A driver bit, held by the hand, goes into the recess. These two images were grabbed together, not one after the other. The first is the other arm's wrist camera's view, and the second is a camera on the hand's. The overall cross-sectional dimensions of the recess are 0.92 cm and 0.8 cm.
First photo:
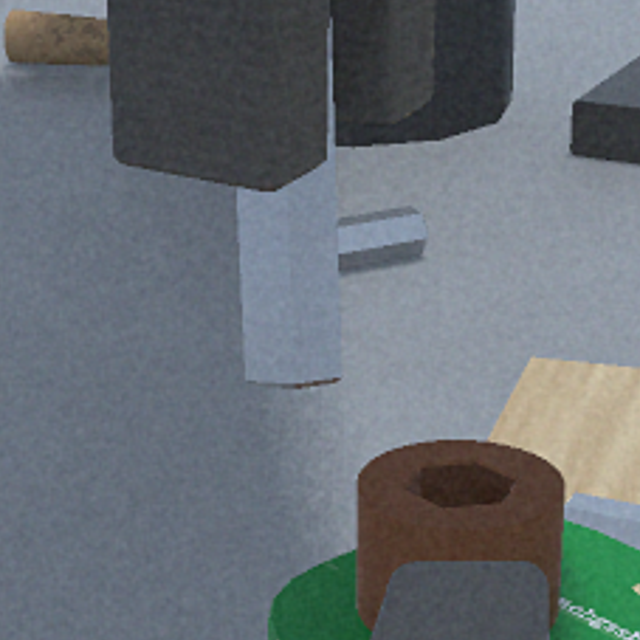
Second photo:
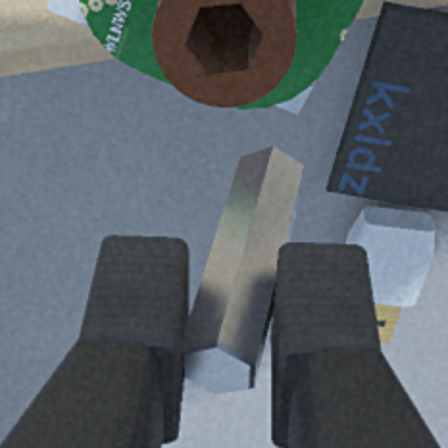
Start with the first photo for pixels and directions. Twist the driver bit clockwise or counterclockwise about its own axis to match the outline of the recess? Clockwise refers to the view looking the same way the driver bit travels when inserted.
clockwise
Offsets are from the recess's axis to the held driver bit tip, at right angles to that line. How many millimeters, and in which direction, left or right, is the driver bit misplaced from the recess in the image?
13.3 mm, left
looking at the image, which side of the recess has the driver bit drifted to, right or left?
left
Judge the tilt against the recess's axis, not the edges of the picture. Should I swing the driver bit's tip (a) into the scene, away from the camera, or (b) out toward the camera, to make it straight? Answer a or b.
a
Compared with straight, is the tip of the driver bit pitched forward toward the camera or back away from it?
The tip is pitched forward toward the camera.
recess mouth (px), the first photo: (461, 482)
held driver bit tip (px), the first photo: (293, 379)
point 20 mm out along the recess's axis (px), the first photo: (466, 245)
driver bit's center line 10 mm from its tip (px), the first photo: (288, 251)
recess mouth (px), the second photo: (224, 41)
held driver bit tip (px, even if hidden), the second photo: (272, 173)
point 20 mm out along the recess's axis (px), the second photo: (214, 129)
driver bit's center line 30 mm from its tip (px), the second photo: (217, 368)
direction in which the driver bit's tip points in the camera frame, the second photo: [0.23, -0.77, 0.60]
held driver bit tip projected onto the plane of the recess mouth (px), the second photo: (272, 133)
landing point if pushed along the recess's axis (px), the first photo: (295, 485)
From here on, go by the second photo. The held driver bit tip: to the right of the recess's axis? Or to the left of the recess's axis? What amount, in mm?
right, 6.4 mm
